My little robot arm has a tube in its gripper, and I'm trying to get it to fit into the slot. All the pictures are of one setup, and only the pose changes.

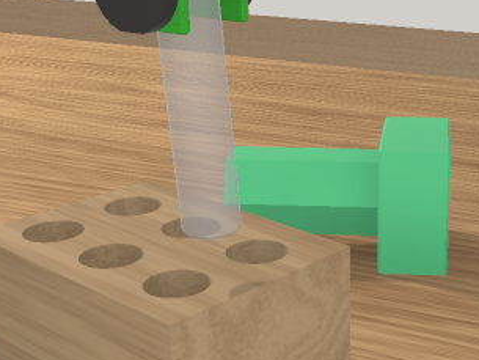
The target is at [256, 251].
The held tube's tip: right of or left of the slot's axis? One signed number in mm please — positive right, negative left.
-10.3

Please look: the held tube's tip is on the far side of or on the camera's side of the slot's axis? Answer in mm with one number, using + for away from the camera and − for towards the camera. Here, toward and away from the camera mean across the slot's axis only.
-11.7
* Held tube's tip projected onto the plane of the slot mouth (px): [215, 272]

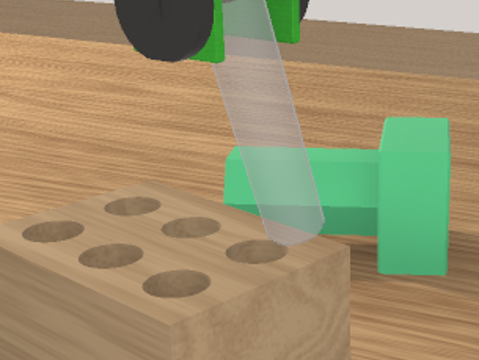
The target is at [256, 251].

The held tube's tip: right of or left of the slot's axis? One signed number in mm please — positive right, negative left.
+9.4

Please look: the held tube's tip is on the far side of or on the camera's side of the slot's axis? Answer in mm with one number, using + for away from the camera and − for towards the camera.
-16.5
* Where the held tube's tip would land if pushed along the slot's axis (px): [297, 277]

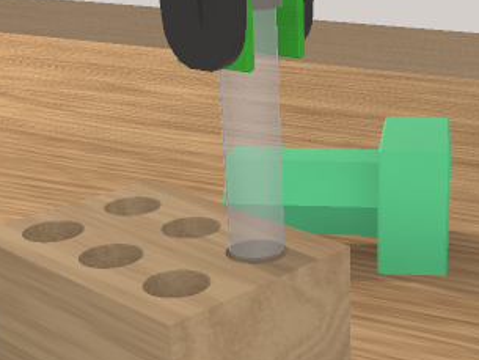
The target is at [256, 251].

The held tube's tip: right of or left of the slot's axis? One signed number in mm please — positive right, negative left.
0.0

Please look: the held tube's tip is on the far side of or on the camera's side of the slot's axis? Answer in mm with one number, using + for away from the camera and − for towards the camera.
0.0
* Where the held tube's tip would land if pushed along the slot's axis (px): [256, 251]

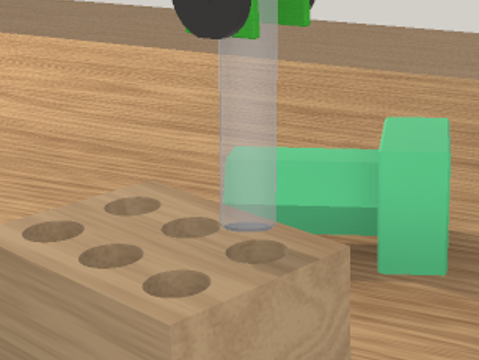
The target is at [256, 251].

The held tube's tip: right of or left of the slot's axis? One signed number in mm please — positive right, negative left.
-1.9

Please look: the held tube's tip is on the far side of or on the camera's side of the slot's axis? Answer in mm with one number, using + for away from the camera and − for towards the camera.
+1.6
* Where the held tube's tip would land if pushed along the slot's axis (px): [249, 249]

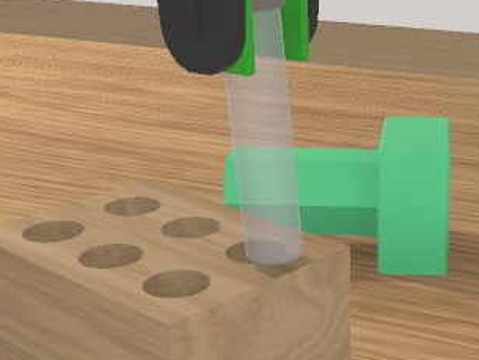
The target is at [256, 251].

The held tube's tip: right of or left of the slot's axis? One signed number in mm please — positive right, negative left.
+4.3

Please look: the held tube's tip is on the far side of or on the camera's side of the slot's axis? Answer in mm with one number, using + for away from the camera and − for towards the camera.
-6.6
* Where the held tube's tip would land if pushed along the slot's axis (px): [275, 261]

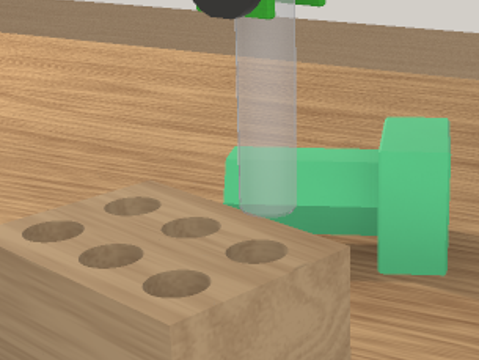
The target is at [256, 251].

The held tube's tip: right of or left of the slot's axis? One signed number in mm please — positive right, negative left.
+3.1

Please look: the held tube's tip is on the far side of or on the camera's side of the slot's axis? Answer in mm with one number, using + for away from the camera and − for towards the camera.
-2.3
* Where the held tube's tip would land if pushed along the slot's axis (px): [269, 254]

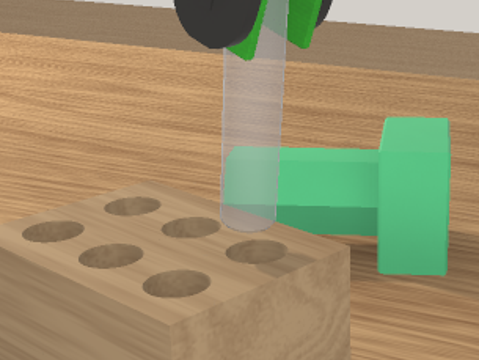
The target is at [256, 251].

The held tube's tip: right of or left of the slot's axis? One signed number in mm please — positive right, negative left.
-1.9

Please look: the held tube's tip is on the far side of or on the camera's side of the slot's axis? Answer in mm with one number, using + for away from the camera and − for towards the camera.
+1.7
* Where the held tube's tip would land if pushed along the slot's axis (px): [249, 249]

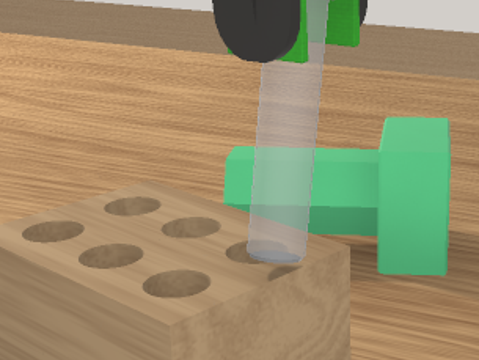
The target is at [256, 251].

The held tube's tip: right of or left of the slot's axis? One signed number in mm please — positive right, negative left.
+4.5

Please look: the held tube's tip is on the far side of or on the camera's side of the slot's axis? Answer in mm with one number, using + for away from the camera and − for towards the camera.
-12.8
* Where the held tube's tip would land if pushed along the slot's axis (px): [276, 271]
